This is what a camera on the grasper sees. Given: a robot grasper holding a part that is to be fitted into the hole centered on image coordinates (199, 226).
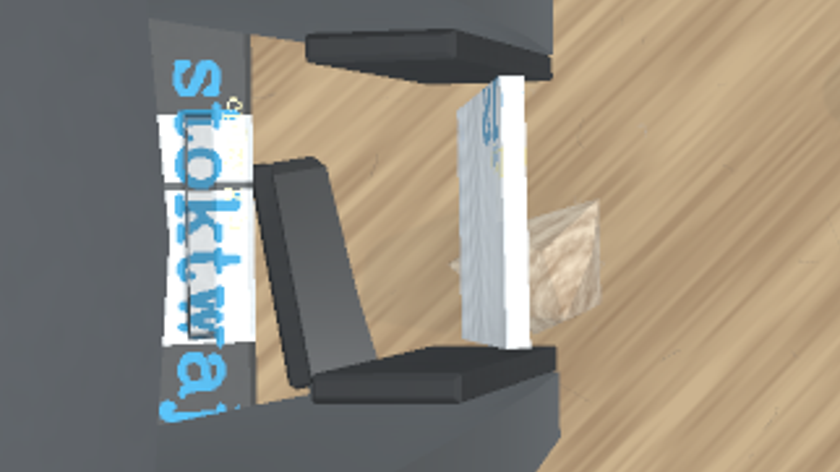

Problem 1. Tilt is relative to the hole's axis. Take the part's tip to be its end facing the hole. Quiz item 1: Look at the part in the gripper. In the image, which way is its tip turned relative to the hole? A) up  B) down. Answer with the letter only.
B

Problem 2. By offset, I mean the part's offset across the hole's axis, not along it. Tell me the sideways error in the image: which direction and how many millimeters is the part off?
Right, 27.2 mm
